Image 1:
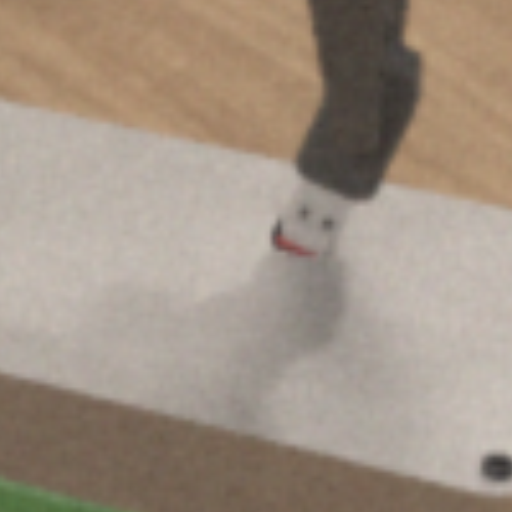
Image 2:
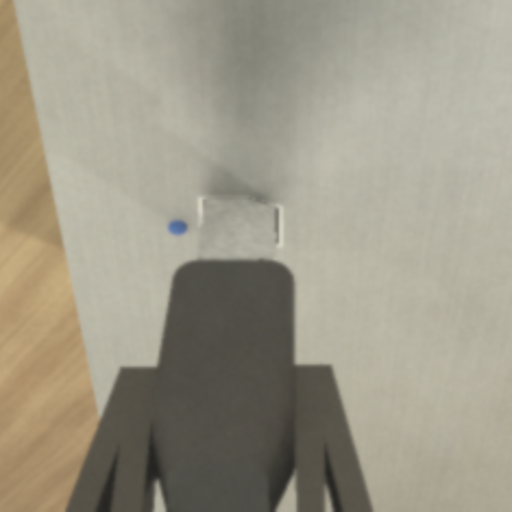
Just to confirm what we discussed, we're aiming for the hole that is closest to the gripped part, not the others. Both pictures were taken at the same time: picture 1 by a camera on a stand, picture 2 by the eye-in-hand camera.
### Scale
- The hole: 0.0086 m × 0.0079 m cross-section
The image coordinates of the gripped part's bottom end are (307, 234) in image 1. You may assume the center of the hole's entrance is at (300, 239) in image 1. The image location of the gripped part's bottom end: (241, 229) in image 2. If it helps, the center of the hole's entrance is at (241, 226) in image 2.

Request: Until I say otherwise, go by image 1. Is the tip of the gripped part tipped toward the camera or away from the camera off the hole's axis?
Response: away
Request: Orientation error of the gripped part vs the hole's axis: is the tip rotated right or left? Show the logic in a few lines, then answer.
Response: Tip at (307, 234)
30 mm back along its center line: (383, 74)
If it were straight, that would be at (326, 57)
The difference has a component of 58.4 px right
At about 7.51 px/mm, that's 58.4 / 7.51 = 7.8 mm
Its rear end leans asin(7.8 / 30) = 15° that way, so its tip points left
Answer: left
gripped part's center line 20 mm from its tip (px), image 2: (229, 369)
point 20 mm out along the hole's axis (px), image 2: (233, 402)
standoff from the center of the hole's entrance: 1.1 mm
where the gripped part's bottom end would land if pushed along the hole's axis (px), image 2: (241, 220)
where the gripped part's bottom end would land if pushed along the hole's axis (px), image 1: (306, 240)
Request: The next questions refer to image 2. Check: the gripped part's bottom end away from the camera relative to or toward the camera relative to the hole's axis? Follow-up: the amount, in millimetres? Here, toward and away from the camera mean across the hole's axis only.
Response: toward, 0.9 mm
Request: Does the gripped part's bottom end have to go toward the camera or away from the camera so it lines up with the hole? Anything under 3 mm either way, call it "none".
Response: none
